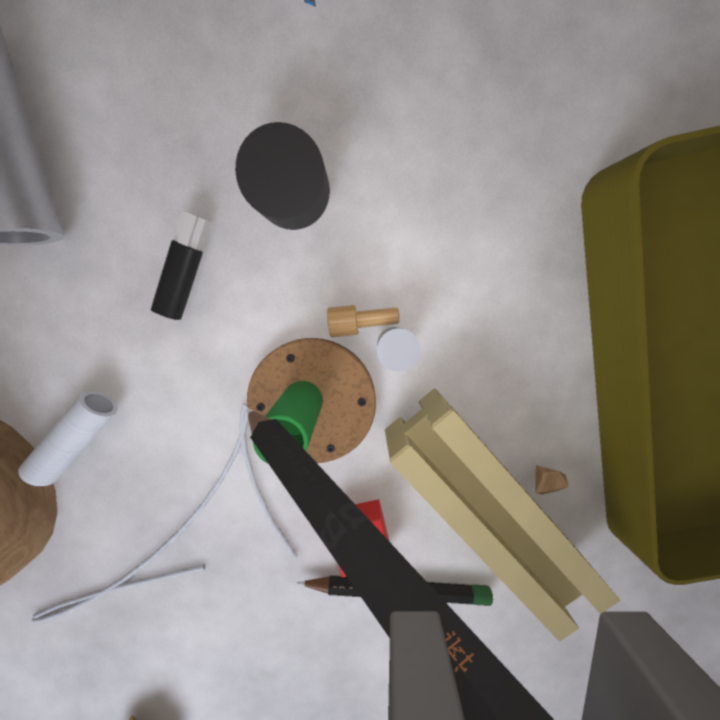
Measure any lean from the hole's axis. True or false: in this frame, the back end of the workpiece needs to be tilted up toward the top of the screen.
True
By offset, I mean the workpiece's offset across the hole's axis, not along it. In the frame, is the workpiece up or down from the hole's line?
It's up from the line in the frame.
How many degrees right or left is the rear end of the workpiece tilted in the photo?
34° right.
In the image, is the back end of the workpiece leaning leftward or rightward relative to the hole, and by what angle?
Rightward, 34°
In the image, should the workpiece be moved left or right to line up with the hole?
Right
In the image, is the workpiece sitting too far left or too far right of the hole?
Left
